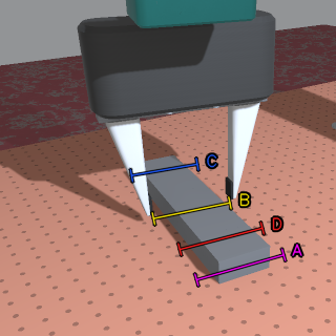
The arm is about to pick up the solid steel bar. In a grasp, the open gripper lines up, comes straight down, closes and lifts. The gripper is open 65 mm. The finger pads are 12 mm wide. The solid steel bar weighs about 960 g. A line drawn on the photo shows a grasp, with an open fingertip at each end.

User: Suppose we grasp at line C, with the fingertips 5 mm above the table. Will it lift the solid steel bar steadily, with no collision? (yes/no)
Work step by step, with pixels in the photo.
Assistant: Open fingertips: (131, 175) and (197, 164)
Way in: clear.
The fingers overlap it by 13 mm from their tips.
Width at the pads: 38 mm
Once gripped, the pads press on it head-on.
Weight: about 960 g
Center of mass: (192, 207), 87 mm horizontally from the middle of where it's gripped
That's more twist than the pads can resist.
Answer: no
